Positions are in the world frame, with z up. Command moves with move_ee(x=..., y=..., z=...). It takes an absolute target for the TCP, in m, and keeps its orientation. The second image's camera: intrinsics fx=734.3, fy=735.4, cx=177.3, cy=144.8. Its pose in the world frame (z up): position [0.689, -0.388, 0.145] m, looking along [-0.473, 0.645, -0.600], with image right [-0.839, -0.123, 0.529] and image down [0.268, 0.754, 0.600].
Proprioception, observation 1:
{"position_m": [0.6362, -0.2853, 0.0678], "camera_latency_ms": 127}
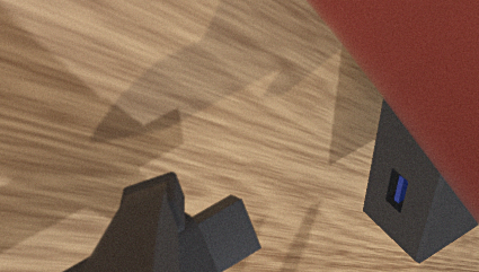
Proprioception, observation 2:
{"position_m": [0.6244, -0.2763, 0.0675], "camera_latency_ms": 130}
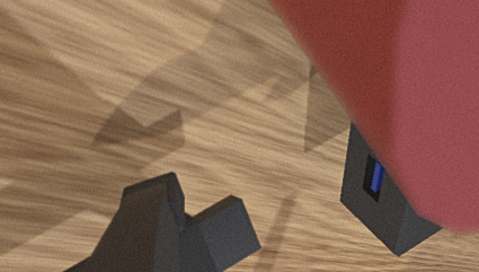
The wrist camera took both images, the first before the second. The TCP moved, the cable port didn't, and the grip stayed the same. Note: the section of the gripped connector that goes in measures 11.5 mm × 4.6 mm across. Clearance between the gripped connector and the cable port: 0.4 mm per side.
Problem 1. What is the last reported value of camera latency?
130 ms
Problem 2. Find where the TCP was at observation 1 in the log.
[0.6362, -0.2853, 0.0678]
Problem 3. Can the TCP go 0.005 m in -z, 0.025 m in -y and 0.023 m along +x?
move_ee(x=0.6474, y=-0.3013, z=0.0625)
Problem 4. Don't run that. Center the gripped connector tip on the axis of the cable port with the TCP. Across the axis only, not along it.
move_ee(x=0.6222, y=-0.2671, z=0.0685)
